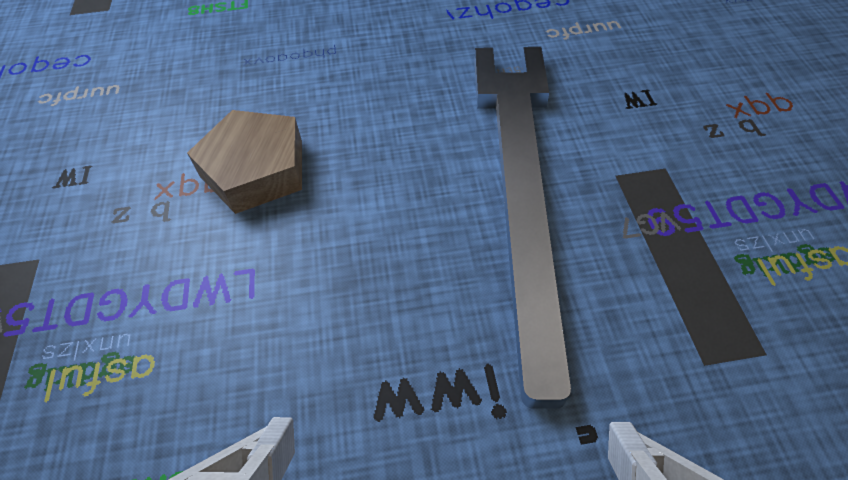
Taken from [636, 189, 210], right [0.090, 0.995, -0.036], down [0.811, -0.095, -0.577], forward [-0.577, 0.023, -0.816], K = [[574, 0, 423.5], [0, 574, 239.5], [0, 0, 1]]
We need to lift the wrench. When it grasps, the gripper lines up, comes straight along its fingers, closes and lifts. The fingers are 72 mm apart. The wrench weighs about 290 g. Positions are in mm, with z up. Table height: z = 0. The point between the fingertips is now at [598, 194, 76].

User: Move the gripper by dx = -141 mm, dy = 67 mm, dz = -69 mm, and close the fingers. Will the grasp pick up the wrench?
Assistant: Yes

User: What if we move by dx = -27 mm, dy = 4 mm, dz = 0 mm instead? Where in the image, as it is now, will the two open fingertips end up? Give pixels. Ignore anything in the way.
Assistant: [315, 328] and [596, 330]

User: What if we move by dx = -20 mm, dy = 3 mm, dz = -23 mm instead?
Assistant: [325, 386] and [580, 389]

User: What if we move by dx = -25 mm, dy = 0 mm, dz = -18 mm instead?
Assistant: [311, 365] and [569, 368]

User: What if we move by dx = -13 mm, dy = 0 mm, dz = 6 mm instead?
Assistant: [290, 370] and [598, 373]

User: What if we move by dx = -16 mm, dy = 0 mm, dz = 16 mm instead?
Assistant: [281, 343] and [605, 346]

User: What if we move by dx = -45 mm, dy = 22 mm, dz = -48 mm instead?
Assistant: [393, 338] and [603, 340]
